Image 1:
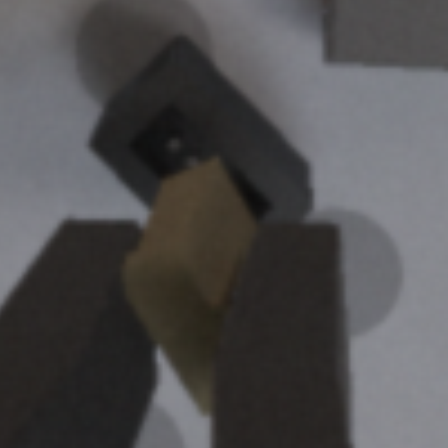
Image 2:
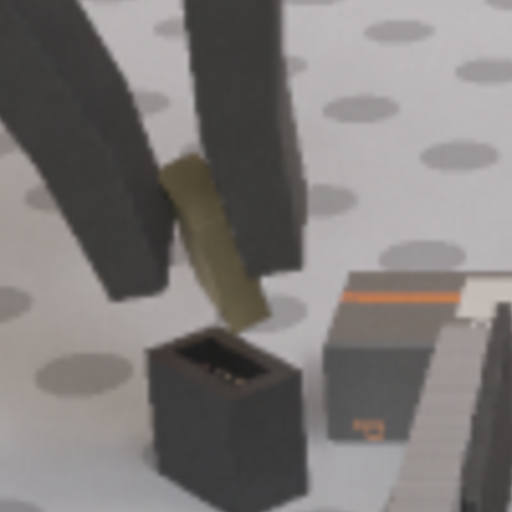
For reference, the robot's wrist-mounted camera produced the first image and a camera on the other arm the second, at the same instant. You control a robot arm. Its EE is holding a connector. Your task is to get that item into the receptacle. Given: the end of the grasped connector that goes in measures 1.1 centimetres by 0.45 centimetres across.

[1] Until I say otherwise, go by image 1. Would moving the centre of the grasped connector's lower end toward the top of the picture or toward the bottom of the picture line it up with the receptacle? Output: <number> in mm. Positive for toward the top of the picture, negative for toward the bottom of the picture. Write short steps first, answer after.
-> Leading end at (227, 227), receptacle at (200, 175)
Gap along the axis ≈ 8.3 mm
Pushed straight in, it lands at (230, 203)
Its miss has a component of 28.5 px toward the bottom of the picture
Scale that way ≈ 12.65 px/mm
Offset = 28.5 / 12.65 = 2.3 mm
=> 2.3

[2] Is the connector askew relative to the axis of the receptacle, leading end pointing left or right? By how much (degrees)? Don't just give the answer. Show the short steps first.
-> Leading end at (227, 227)
10 mm back along its center line: (202, 296)
If it were straight, that would be at (224, 261)
The difference has a component of 23.4 px left
At about 14.33 px/mm, that's 23.4 / 14.33 = 1.6 mm
Its rear end leans asin(1.6 / 10) = 9° that way, so its leading end points right
=> 9° right

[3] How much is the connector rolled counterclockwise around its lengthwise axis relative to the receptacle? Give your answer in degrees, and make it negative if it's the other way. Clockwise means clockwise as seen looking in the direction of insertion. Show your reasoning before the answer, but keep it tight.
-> Across its leading end, its midline runs from (191, 166) to (263, 287)
Matched to the receptacle, that would run from (174, 177) to (279, 277)
So it's rolled about 17° clockwise
=> -17

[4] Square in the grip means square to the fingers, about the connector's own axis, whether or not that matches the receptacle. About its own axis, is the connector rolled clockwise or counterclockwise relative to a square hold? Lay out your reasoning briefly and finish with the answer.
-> Across its leading end, its midline runs from (191, 166) to (263, 287)
Square in the fingers, that would run from (221, 161) to (233, 292)
So it's rolled about 25° counterclockwise
=> counterclockwise

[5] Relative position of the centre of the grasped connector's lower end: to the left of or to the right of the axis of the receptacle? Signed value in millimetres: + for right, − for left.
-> 2.2

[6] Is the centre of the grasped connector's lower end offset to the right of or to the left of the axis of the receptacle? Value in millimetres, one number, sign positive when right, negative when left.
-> 2.2

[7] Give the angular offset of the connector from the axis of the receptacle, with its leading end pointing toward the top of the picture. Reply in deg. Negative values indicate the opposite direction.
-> 15
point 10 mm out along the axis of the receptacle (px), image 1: (195, 204)
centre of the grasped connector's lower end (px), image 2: (234, 300)
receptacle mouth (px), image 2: (222, 361)
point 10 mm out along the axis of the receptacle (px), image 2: (214, 276)
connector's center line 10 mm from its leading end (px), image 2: (209, 228)
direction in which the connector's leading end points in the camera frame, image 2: [0.15, 0.75, 0.64]
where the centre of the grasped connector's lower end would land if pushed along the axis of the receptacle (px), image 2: (240, 370)

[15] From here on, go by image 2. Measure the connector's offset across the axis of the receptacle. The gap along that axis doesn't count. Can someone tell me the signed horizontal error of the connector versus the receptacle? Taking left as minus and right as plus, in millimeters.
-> +1.8 mm

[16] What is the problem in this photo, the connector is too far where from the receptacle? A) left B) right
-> B

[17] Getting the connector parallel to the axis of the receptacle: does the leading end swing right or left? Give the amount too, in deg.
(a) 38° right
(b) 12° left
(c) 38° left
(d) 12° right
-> b

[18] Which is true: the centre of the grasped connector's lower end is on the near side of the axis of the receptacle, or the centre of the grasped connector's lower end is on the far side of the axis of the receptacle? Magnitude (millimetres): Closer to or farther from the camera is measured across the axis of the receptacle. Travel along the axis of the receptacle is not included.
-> 2.6 mm to the near side

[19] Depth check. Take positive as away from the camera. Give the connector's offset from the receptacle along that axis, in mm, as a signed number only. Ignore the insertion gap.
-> -2.6
